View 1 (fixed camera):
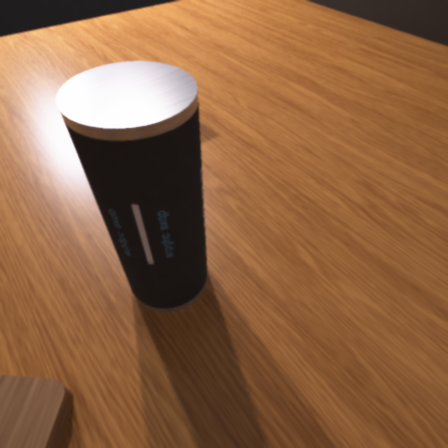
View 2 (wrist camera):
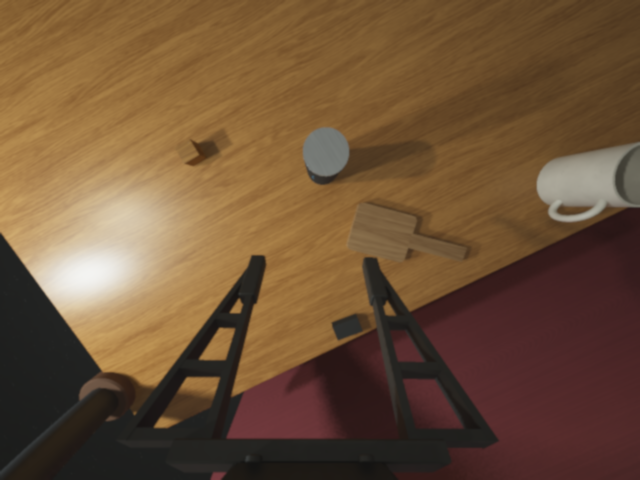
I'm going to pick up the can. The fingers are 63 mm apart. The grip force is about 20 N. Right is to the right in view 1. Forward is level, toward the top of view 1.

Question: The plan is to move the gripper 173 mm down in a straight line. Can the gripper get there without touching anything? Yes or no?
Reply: Yes
